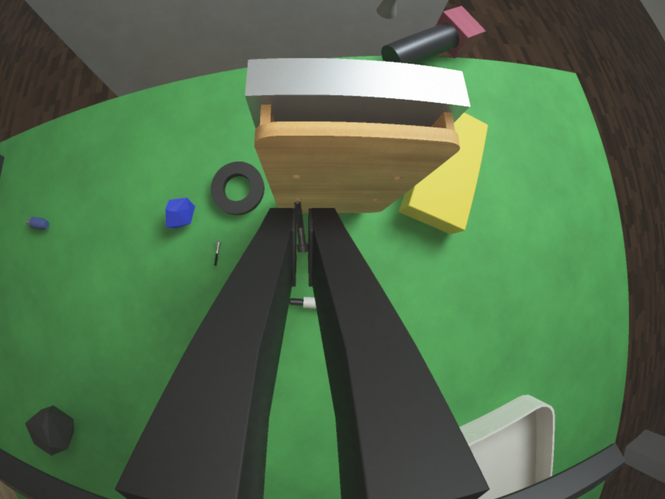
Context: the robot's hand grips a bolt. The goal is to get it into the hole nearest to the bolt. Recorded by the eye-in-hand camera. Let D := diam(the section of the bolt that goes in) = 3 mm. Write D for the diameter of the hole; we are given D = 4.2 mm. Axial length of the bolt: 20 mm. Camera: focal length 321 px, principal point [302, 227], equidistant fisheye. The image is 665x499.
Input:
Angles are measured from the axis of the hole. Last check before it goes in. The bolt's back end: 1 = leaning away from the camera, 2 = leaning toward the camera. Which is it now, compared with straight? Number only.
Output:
1
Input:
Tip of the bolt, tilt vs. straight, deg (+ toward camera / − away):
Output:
20.2°
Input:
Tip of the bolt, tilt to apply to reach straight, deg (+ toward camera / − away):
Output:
-20.2°
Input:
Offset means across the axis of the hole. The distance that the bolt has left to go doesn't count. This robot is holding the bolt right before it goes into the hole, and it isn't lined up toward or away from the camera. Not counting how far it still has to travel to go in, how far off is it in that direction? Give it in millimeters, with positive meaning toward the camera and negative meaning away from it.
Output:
-2.3 mm
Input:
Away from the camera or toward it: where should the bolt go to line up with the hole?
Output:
Toward it
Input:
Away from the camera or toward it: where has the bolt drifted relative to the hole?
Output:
Away from it
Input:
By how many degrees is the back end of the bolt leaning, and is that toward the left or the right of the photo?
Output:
7.0°, toward the right.
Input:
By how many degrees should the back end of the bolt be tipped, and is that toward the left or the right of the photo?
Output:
7.0°, toward the left.
